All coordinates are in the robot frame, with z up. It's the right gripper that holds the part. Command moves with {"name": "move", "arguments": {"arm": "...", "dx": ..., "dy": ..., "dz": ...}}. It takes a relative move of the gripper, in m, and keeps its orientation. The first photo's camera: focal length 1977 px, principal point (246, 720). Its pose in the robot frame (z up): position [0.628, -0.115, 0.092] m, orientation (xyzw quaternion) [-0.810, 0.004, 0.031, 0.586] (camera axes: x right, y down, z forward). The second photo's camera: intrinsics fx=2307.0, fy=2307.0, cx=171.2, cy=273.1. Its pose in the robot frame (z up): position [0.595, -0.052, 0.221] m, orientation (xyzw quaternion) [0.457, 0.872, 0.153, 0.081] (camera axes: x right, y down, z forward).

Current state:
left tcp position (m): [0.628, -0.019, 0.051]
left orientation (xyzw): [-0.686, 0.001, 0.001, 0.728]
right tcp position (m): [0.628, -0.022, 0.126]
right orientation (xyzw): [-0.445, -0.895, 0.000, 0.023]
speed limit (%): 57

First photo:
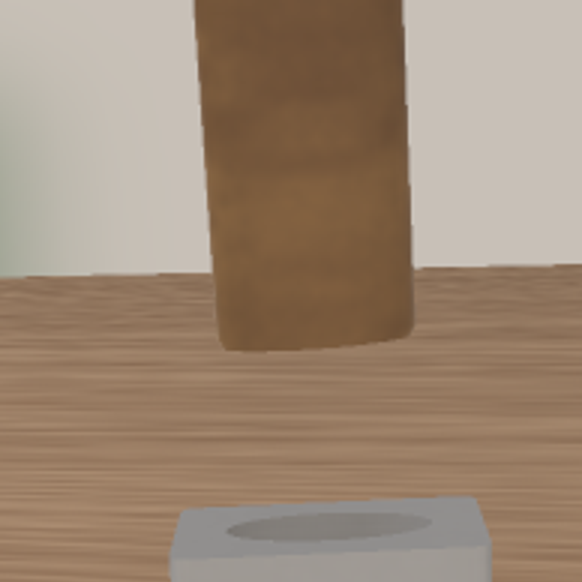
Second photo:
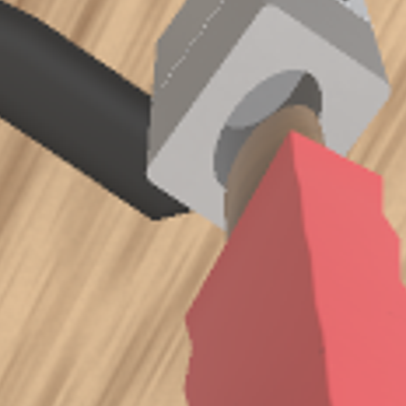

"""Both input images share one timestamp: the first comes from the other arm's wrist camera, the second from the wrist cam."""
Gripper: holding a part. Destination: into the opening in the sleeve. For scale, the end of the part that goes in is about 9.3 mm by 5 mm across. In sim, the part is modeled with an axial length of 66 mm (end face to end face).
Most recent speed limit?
57%

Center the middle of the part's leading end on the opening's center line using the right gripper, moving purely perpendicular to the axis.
{"name": "move", "arguments": {"arm": "right", "dx": 0.000, "dy": 0.000, "dz": 0.000}}

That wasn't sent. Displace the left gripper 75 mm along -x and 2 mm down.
{"name": "move", "arguments": {"arm": "left", "dx": -0.075, "dy": 0.000, "dz": -0.002}}
